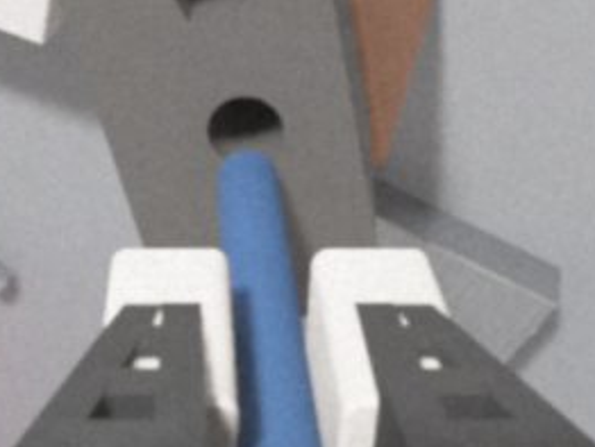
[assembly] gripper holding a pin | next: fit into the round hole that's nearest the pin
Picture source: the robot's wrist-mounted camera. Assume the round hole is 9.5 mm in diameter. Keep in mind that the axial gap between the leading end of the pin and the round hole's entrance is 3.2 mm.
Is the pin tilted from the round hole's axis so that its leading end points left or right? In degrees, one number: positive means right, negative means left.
-5
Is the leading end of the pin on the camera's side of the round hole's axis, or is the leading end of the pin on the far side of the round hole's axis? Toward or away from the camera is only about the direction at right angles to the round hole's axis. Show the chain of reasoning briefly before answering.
Leading end at (246, 178), round hole at (245, 131)
Gap along the axis ≈ 3.2 mm
Pushed straight in, it lands at (248, 165)
Its miss has a component of 33.4 px away from the camera
Scale that way ≈ 7.13 px/mm
Offset = 33.4 / 7.13 = 4.7 mm
Answer: far side
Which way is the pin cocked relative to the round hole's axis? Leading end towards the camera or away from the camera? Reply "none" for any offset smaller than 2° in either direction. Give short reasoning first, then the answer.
If it were straight, the pin would be seen about 31° from end-on
It's seen about 24° from end-on
Its back end leans 31 - 24 = 7° towards the camera, so its leading end points away from the camera
Answer: away
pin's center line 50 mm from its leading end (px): (273, 421)
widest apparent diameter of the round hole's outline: 77 px
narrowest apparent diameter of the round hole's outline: 68 px
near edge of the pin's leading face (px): (249, 150)
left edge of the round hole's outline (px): (207, 127)
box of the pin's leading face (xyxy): [216, 150, 277, 206]
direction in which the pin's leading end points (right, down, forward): [0.00, -0.55, 0.83]
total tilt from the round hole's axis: 9°
